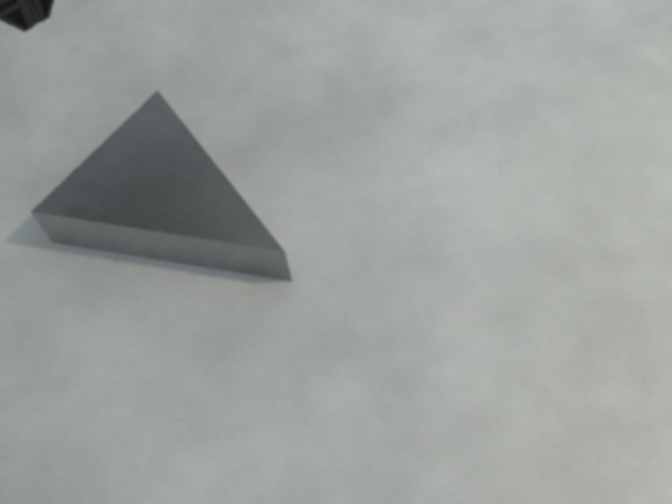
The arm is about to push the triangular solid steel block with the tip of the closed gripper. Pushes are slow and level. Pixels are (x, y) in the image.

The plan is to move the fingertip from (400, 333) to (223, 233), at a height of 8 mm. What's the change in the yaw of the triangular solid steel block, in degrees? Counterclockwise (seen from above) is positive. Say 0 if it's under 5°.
0
